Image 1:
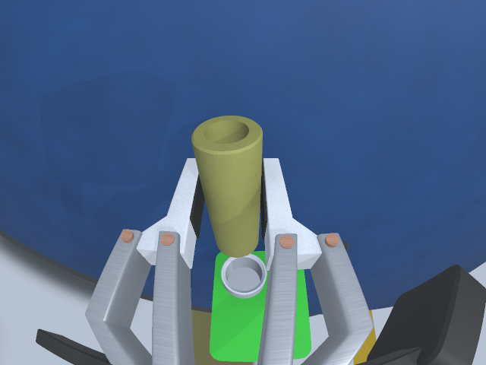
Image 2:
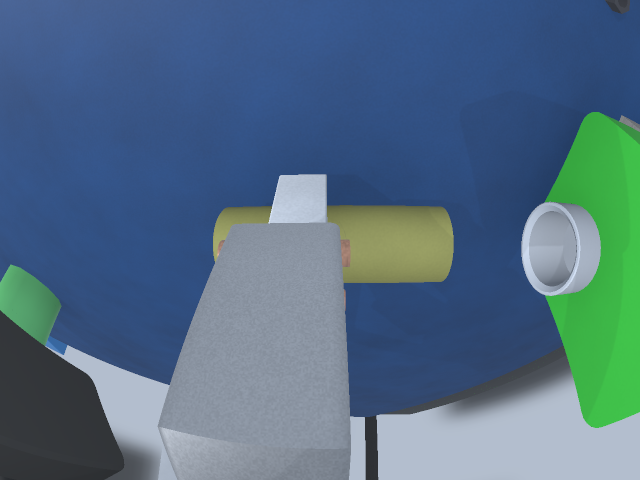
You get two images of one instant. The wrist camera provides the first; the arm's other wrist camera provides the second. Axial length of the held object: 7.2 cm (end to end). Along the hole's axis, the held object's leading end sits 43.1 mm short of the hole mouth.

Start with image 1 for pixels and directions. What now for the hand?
Move the held object 4 mm to the right and 6 mm toward the viewer. Then slide it straight in.
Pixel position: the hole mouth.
(243, 272)
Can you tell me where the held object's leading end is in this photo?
(237, 238)
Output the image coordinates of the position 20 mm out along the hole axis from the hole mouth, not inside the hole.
(243, 262)
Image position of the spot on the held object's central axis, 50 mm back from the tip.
(230, 176)
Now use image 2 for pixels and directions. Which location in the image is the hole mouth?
(547, 248)
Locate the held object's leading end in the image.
(439, 244)
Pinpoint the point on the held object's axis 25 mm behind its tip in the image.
(366, 244)
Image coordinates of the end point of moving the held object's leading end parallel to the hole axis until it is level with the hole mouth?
(535, 243)
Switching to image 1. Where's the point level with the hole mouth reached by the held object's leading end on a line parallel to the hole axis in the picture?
(238, 265)
